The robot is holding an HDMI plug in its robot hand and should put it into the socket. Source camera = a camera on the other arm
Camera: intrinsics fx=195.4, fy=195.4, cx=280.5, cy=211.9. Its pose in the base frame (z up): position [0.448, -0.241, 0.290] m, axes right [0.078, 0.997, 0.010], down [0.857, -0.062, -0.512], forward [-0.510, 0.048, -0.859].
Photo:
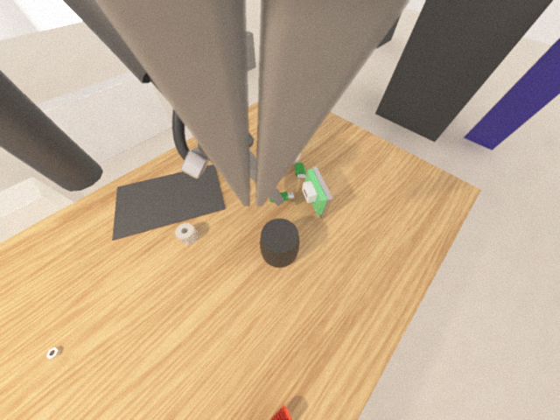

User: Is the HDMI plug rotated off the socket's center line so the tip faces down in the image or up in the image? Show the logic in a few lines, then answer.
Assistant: Tip at (293, 194)
30 mm back along its center line: (274, 197)
If it were straight, that would be at (275, 199)
The difference has a component of 1.2 px up in the image
At about 0.63 px/mm, that's 1.2 / 0.63 = 1.9 mm
Its rear end leans asin(1.9 / 30) = 4° that way, so its tip points down in the image
Answer: Down
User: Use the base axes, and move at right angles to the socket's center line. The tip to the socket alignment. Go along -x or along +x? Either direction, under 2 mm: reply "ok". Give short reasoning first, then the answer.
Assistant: Move down in the image ≈ 1.0 mm, along [0.81, 0.16, -0.56]
Move farther from the camera ≈ -5.7 mm, along [-0.55, -0.11, -0.83]
x: 1.0 × 0.81 + -5.7 × -0.55 = 3.9 mm
Answer: +x
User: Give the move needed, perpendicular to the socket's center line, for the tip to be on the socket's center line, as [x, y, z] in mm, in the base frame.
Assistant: [3.9, 0.8, 4.1]
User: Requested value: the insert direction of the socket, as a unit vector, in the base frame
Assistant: [-0.20, 0.98, 0.00]
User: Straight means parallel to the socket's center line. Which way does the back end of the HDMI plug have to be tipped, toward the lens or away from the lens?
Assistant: Toward the lens
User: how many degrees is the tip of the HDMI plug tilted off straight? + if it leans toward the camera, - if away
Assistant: +11°
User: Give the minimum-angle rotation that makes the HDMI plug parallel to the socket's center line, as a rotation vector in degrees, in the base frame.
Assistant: [-7, -1, 9]
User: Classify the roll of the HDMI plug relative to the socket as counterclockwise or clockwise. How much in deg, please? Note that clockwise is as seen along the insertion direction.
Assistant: Unclear from this view: somewhere between 3 degrees counterclockwise and 56 degrees counterclockwise. A closer look or another angle would help.
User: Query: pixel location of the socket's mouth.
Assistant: (305, 192)
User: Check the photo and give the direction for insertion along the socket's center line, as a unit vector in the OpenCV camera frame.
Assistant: [0.96, -0.23, 0.15]
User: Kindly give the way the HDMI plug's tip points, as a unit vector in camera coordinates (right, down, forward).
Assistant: [0.99, -0.15, -0.04]
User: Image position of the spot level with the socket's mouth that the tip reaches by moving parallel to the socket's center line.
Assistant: (304, 192)
